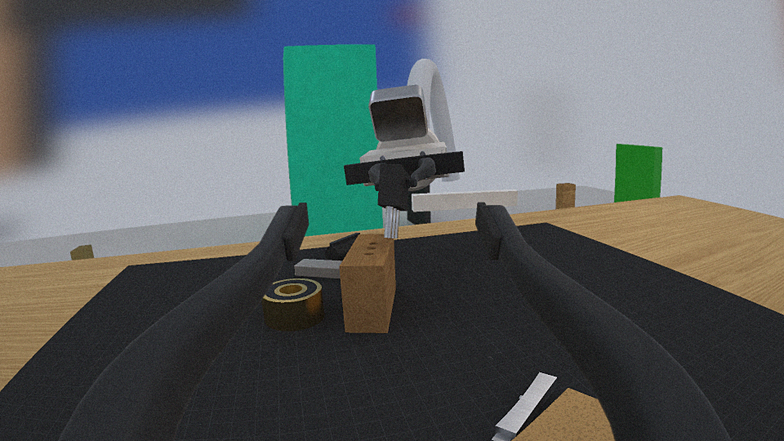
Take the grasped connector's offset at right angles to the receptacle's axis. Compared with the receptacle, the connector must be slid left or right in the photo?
Left

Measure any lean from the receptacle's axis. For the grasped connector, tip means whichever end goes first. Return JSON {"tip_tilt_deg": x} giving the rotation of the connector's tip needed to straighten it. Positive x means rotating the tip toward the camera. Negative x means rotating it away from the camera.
{"tip_tilt_deg": -15}

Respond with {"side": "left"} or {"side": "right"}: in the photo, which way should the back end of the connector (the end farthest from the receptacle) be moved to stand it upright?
{"side": "left"}

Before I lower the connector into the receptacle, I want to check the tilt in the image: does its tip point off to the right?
No
